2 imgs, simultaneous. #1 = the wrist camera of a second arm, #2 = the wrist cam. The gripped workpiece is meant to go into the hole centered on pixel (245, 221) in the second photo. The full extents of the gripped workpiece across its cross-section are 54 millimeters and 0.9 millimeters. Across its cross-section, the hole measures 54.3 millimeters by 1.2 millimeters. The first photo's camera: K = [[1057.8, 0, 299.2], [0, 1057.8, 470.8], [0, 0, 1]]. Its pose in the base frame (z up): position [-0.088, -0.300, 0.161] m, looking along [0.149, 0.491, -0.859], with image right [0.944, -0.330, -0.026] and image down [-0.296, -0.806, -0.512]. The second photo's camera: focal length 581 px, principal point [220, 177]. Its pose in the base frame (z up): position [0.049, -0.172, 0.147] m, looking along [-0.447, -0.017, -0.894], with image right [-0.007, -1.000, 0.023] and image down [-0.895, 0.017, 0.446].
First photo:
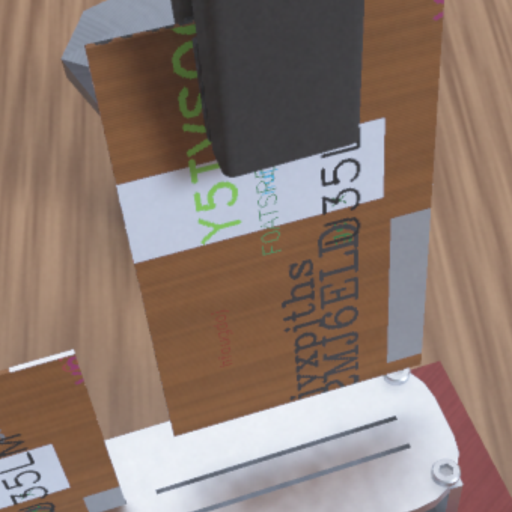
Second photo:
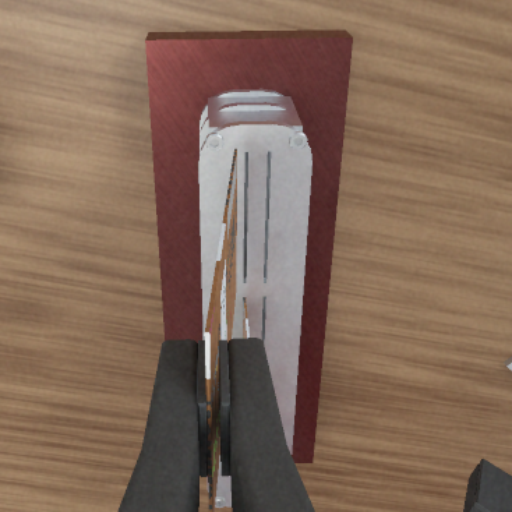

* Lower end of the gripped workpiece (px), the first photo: [299, 399]
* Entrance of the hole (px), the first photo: [278, 454]
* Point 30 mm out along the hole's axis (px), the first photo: [271, 370]
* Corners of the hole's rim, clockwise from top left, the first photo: [160, 488], [391, 416], [393, 421], [161, 493]
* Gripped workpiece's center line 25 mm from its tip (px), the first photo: [292, 312]
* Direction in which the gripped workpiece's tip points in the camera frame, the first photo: [0.05, 0.60, 0.80]
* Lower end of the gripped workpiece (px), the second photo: [235, 222]
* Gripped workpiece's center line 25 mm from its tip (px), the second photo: [230, 265]
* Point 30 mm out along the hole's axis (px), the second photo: [251, 271]
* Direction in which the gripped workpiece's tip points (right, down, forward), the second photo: [0.08, -0.43, 0.90]
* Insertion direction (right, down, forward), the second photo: [-0.02, -0.45, 0.89]
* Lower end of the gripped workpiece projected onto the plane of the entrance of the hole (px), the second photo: [234, 205]
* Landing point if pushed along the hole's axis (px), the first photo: [300, 429]
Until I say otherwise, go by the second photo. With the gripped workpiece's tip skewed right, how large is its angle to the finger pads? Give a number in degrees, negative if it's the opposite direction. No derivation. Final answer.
6
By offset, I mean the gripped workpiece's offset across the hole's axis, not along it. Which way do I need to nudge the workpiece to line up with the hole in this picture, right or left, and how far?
Right, 3.5 mm
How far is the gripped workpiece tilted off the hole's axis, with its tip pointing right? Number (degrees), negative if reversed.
6
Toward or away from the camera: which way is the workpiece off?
Toward the camera
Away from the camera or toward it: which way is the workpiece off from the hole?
toward
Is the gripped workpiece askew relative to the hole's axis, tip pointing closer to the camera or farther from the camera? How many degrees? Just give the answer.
1° farther
